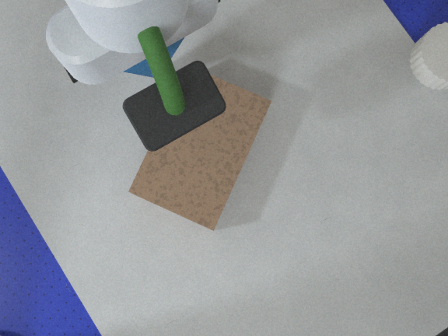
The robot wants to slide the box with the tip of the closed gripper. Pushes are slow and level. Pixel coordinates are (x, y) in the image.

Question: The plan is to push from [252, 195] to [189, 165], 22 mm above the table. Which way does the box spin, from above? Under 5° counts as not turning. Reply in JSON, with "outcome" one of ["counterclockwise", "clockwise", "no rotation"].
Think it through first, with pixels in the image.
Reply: In the image, it goes mostly left.
The center of mass is at [201, 149].
The push's line passes below the center of mass.
Pushing left, below the center of mass, turns it clockwise.
Answer: {"outcome": "clockwise"}
